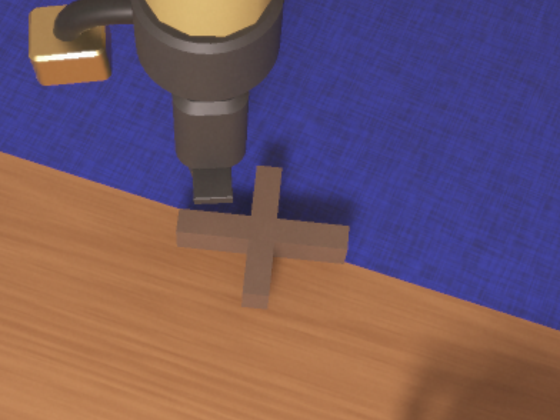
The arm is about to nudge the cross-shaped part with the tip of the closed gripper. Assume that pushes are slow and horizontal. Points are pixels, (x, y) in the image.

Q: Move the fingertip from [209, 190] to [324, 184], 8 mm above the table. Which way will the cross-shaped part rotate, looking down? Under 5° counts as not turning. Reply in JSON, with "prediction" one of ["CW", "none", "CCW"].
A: {"prediction": "CW"}
